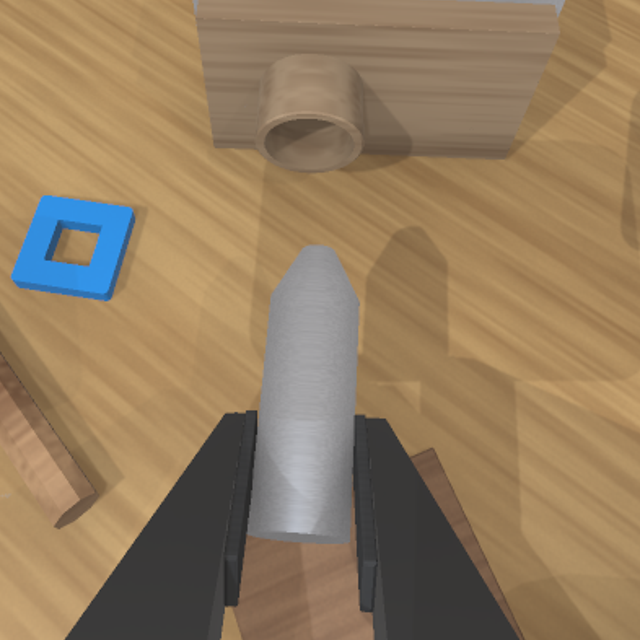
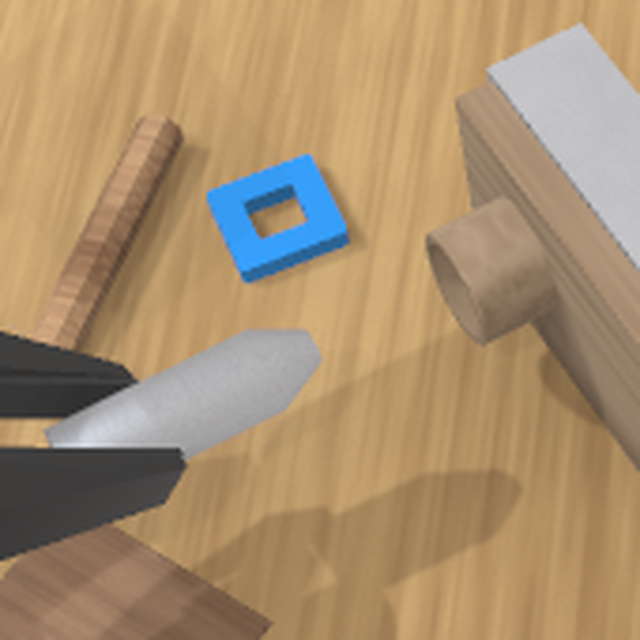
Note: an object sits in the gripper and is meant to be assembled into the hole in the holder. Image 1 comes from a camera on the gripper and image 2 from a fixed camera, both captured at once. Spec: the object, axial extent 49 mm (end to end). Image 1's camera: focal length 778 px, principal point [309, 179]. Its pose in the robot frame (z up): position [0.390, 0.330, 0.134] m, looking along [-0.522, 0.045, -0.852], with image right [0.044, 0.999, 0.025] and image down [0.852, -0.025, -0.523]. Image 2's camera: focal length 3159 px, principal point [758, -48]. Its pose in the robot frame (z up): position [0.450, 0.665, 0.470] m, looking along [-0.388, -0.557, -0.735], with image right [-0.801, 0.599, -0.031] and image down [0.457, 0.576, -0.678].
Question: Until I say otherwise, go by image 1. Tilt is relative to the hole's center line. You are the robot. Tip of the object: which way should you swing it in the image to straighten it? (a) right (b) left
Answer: b
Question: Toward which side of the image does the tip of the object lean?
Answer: Right
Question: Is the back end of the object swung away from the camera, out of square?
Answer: Yes
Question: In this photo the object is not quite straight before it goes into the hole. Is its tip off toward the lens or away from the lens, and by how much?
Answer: Toward the lens, 2°
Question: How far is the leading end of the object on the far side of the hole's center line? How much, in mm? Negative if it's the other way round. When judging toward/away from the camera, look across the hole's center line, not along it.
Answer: -7.9
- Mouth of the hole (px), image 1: [309, 145]
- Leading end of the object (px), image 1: [318, 251]
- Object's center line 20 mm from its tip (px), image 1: [311, 355]
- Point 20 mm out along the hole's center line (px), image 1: [305, 226]
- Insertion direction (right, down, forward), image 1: [0.03, -0.85, 0.52]
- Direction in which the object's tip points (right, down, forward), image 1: [0.07, -0.87, 0.49]
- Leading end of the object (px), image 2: [314, 345]
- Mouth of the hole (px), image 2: [454, 290]
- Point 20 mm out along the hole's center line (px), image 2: [359, 338]
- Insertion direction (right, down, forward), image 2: [0.84, -0.41, 0.34]
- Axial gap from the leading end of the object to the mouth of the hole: 29.5 mm
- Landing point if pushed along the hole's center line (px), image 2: [456, 273]
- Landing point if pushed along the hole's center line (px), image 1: [322, 124]
